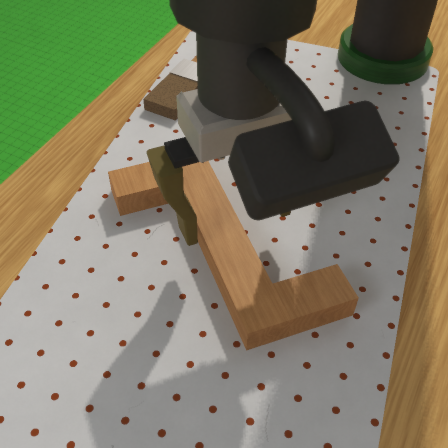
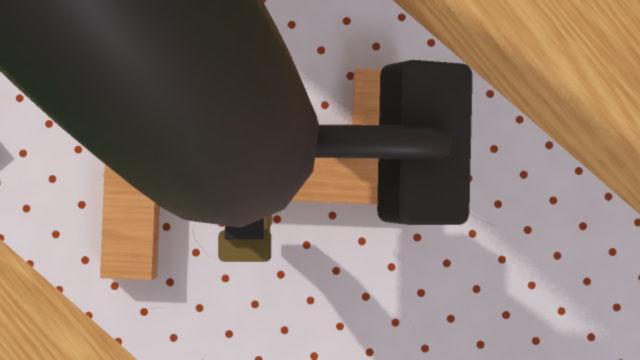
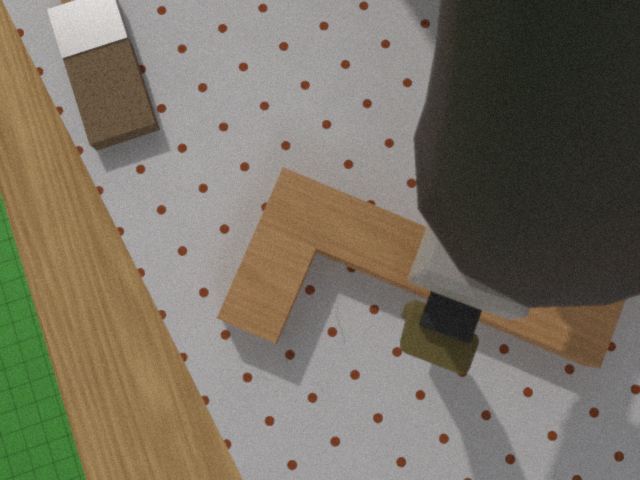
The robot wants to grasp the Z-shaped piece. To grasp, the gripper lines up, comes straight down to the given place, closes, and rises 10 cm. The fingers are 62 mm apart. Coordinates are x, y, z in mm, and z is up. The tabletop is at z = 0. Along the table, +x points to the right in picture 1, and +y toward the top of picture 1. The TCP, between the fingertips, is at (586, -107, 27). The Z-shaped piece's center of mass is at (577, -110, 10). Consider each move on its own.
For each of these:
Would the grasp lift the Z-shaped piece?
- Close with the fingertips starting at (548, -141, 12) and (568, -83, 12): No
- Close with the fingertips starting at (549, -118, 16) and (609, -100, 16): Yes
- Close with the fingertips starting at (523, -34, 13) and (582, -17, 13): No
